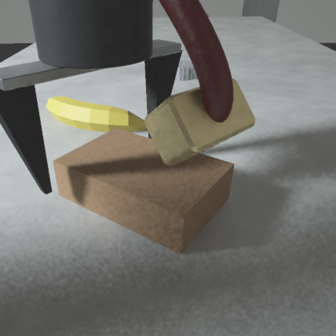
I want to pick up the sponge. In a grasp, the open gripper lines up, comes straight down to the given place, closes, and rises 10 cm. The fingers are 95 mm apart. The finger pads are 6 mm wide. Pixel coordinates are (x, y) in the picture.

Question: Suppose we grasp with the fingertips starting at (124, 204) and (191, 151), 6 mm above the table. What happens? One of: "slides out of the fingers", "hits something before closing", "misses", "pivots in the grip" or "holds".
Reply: hits something before closing
